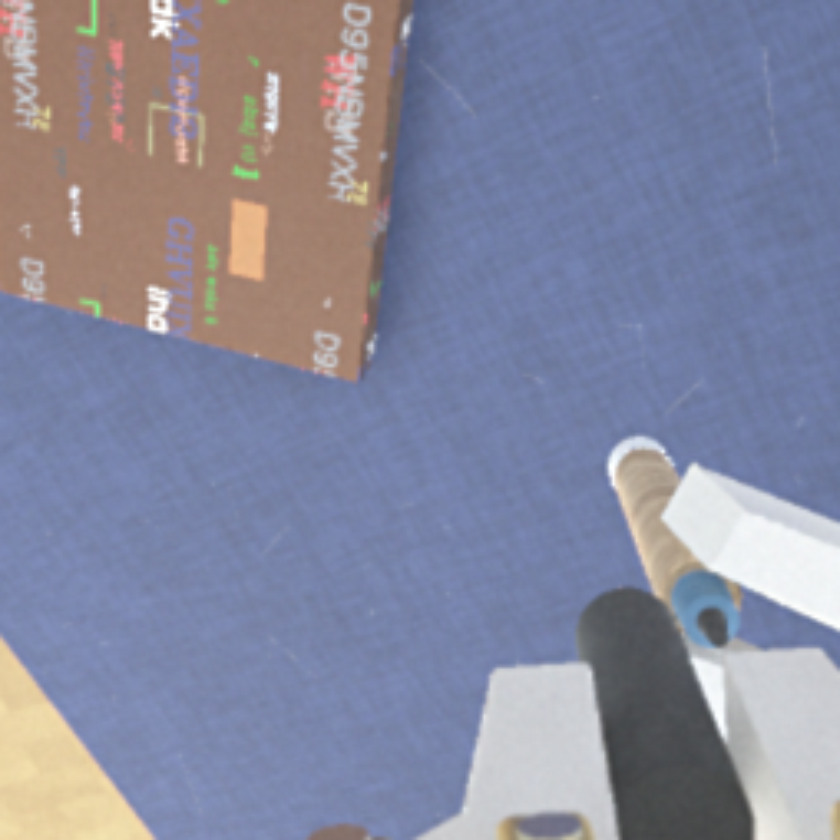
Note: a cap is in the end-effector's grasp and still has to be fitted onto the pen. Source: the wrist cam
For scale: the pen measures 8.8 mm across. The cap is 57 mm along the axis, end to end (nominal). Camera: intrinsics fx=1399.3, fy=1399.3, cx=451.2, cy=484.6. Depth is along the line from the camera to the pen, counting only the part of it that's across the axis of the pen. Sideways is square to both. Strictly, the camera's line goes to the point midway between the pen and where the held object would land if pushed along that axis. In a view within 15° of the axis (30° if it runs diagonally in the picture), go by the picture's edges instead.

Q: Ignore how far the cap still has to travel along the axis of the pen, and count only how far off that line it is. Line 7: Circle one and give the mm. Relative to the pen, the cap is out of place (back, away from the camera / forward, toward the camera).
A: Forward, toward the camera, 8.4 mm
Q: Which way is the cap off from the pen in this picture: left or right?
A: left
